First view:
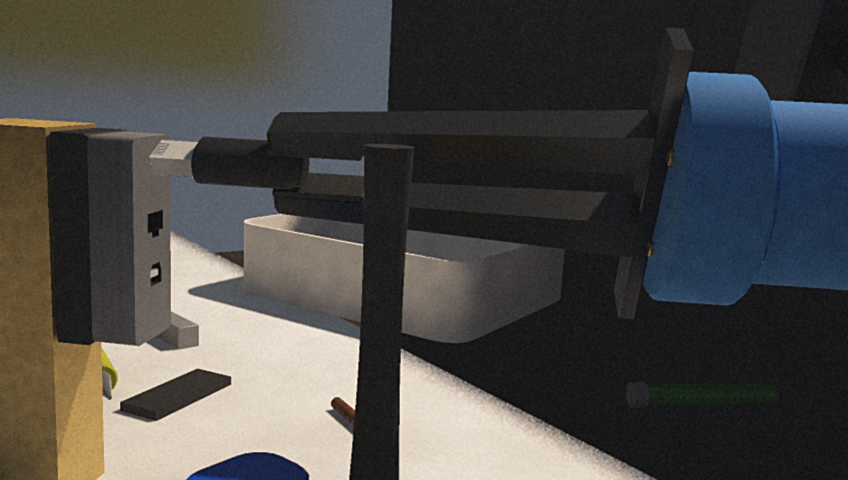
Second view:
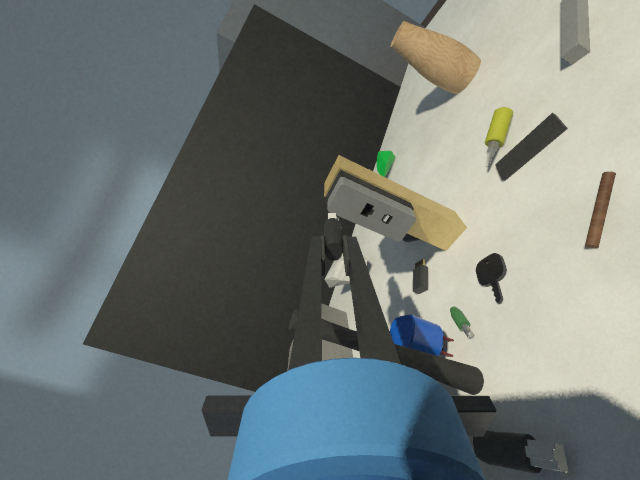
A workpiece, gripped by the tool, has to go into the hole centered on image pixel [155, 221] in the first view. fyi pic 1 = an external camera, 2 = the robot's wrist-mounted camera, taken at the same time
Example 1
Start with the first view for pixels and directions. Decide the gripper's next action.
Swing the workpiece's tail end 4° closer to the camera, pivoting on its tip. Twist it 25° clockwise, as seen from its tail end. Shift the workpiece 22.4 mm down in the image and 20.5 mm farther from the camera. Then slide it straight in.
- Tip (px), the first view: [156, 157]
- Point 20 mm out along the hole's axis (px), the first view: [207, 225]
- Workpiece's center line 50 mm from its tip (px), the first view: [302, 166]
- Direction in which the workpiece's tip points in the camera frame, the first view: [-0.99, -0.07, 0.09]
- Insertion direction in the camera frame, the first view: [-0.99, -0.08, 0.15]
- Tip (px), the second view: [331, 219]
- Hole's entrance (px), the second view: [367, 210]
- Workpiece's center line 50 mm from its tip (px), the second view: [334, 251]
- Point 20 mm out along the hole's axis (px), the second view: [369, 221]
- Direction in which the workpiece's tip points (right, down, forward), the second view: [0.00, -0.50, 0.86]
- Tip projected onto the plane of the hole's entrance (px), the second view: [331, 214]
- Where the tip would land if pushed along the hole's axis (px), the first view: [131, 155]
